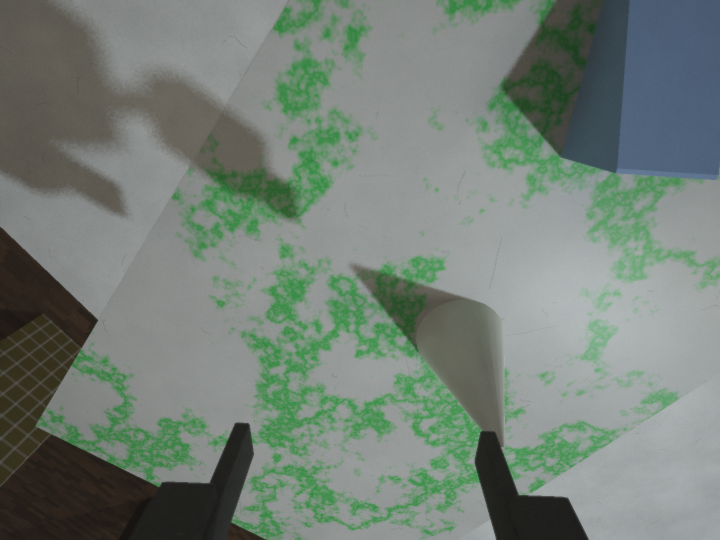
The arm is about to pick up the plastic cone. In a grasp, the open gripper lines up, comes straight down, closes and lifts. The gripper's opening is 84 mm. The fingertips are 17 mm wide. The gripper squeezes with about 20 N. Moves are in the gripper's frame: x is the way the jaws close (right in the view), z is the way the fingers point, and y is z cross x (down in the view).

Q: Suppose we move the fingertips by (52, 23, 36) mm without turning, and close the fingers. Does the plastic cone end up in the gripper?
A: Yes

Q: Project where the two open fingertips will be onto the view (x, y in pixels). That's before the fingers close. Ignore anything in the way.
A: (385, 414) and (558, 420)
